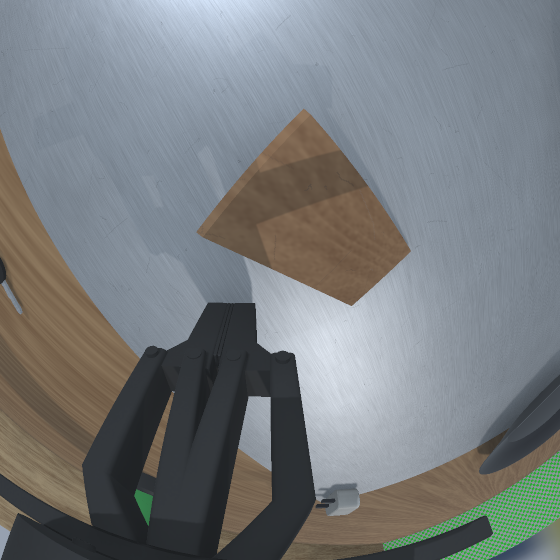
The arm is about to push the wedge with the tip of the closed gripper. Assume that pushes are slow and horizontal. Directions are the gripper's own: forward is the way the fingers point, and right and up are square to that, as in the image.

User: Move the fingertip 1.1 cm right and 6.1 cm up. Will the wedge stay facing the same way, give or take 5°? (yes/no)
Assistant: no

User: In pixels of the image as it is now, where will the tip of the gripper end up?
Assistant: (253, 168)

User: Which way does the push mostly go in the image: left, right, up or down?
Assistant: up

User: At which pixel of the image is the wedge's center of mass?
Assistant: (312, 215)

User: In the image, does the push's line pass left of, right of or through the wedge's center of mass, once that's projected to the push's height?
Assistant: Left of it
